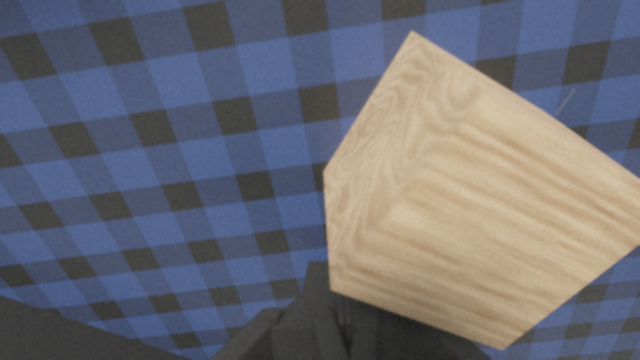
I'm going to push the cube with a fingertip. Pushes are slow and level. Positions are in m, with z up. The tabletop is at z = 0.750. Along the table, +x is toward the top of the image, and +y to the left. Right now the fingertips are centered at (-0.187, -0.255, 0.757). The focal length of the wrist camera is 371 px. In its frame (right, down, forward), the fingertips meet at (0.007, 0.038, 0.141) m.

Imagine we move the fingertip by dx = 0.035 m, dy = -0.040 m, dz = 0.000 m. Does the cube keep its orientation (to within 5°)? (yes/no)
no
